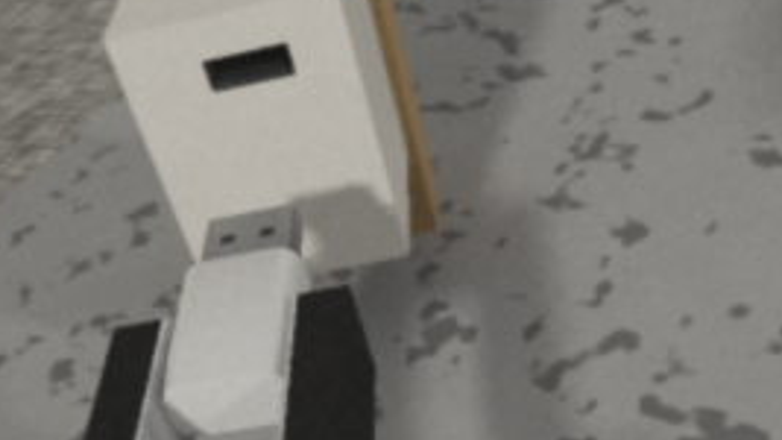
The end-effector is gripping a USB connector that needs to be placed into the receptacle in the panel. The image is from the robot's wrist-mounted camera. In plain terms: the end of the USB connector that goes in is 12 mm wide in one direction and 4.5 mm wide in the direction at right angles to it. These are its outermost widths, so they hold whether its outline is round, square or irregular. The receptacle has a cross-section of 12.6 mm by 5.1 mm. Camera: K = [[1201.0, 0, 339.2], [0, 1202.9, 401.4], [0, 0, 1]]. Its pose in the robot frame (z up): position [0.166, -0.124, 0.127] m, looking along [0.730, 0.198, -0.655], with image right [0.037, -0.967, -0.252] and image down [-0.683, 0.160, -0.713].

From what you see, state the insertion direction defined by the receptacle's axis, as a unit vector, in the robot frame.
[1.00, 0.00, 0.00]

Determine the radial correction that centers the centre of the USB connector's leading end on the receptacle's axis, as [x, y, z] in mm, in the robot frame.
[0.0, -0.4, 11.2]

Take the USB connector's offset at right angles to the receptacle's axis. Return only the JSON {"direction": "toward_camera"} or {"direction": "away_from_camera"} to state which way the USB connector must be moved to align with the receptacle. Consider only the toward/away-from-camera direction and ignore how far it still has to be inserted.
{"direction": "toward_camera"}

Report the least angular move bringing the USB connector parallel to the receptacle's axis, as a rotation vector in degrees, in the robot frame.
[0, 0, 0]

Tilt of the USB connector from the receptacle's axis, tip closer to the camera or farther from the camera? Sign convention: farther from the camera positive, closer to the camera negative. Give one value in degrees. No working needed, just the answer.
0

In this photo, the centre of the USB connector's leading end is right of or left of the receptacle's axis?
right

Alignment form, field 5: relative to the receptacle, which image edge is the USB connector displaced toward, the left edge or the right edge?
Right edge
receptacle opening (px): [249, 68]
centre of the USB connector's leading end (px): [256, 224]
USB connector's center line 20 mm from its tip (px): [242, 319]
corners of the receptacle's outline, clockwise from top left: [200, 61], [287, 41], [297, 74], [212, 93]
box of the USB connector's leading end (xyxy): [208, 201, 304, 246]
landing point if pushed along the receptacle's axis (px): [269, 137]
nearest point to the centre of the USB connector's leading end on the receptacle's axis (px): [233, 151]
